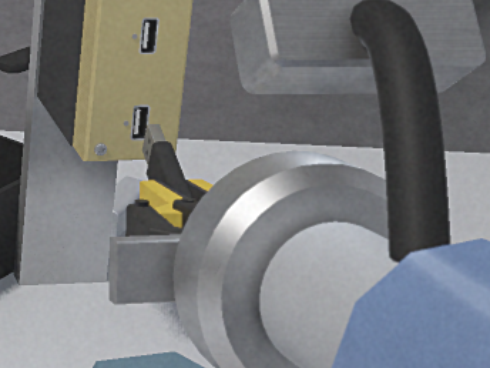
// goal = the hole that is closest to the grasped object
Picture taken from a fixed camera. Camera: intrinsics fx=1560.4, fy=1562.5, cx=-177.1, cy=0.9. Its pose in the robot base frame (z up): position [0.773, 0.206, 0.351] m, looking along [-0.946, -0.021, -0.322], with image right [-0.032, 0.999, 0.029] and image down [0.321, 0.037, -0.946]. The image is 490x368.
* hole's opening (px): [140, 122]
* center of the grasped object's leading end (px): [150, 137]
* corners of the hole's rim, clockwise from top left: [135, 106], [148, 106], [145, 138], [131, 138]
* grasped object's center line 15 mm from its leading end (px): [160, 163]
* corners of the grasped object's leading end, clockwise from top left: [147, 123], [159, 123], [153, 150], [141, 150]
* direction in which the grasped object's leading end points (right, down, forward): [-0.06, -0.55, 0.83]
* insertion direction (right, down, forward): [-0.13, -0.32, 0.94]
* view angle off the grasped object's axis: 41°
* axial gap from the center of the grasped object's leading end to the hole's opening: 13.5 mm
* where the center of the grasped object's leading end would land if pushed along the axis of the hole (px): [138, 121]
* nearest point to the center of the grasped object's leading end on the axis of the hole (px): [152, 137]
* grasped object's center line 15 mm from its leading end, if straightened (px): [164, 154]
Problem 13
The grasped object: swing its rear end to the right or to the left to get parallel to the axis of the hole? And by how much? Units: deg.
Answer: 4° right
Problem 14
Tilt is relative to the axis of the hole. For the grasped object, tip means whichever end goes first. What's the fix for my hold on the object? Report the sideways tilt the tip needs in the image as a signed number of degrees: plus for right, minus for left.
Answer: -4°
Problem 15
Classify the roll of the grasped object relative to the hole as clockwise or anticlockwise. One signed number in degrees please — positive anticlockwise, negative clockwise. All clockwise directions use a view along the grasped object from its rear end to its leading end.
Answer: 0
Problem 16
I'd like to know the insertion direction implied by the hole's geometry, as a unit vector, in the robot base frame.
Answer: [-0.99, -0.16, 0.00]
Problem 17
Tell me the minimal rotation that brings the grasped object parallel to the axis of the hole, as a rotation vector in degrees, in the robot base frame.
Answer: [2, -14, 3]
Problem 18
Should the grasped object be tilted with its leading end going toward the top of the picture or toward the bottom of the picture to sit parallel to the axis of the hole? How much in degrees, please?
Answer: 14° down
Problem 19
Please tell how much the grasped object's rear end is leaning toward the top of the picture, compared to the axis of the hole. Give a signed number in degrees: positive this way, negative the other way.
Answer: -14
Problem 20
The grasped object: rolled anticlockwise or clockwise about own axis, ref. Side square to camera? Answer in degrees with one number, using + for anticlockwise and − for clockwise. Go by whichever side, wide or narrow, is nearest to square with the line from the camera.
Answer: -25
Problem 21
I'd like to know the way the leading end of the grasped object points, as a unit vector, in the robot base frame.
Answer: [-0.96, -0.10, 0.25]
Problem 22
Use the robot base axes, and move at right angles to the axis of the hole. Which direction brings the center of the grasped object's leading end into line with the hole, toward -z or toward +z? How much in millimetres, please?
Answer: 0.3 mm -z
